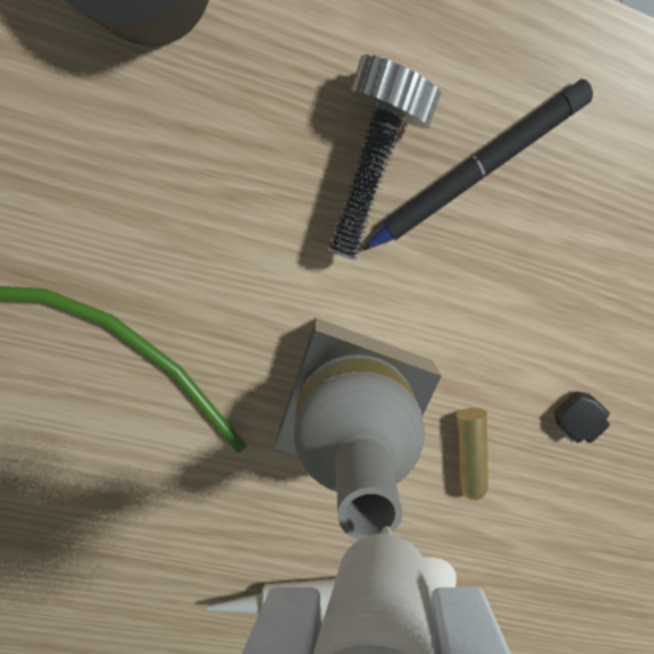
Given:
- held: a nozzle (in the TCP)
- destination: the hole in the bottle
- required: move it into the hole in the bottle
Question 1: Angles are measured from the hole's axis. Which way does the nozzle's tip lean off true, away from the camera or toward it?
Away

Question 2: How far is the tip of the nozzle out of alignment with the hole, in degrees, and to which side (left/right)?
5 degrees, right

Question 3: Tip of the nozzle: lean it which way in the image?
Left

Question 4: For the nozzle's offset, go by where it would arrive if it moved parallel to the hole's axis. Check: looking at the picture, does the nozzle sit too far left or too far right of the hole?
Too far right

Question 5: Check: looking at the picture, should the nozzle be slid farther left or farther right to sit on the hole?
Farther left

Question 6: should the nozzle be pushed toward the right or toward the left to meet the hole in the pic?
toward the left

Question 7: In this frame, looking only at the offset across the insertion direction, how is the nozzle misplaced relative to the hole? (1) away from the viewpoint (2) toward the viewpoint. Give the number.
1
